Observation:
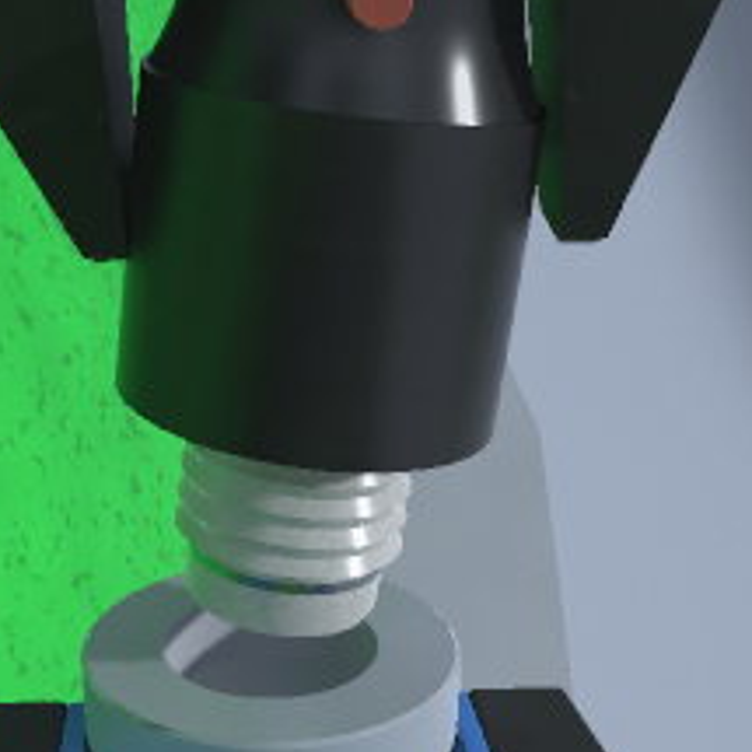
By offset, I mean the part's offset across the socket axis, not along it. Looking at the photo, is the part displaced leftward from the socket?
No

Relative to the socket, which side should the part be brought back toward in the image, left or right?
Left

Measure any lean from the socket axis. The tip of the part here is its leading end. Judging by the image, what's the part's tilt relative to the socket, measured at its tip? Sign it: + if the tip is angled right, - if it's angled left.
-7°

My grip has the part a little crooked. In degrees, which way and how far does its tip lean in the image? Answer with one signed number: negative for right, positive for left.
7°
